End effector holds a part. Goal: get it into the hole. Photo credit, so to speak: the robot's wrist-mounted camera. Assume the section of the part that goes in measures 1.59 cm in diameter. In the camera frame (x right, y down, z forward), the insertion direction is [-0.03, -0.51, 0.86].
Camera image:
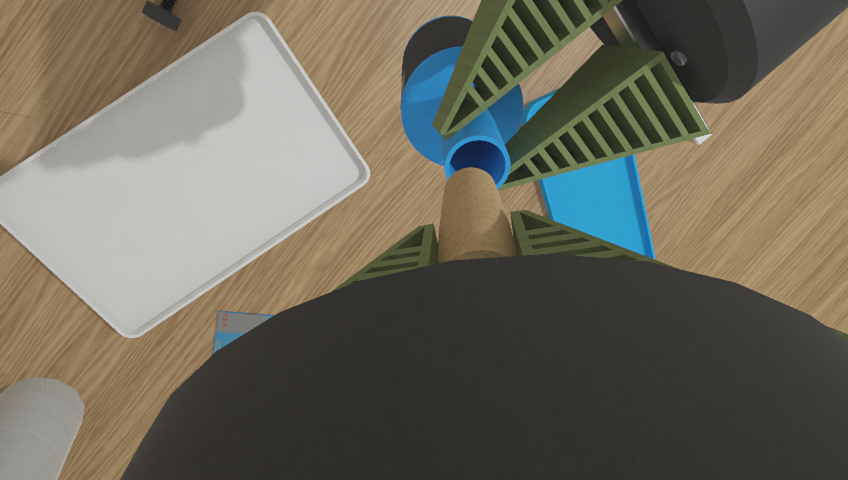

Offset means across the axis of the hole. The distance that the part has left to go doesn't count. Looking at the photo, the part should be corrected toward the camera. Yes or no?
No

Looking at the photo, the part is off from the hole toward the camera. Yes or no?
Yes

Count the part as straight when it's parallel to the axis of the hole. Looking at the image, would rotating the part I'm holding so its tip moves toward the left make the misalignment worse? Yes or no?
No

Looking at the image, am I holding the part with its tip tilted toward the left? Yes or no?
No

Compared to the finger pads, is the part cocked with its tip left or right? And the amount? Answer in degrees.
0°
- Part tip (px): (470, 191)
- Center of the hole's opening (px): (477, 167)
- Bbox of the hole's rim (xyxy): [449, 140, 505, 192]
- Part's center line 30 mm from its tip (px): (476, 254)
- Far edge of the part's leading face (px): (475, 213)
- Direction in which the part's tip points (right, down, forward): [0.02, -0.51, 0.86]
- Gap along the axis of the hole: 20.5 mm
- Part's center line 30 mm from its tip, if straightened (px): (484, 254)
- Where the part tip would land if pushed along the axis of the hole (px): (463, 160)
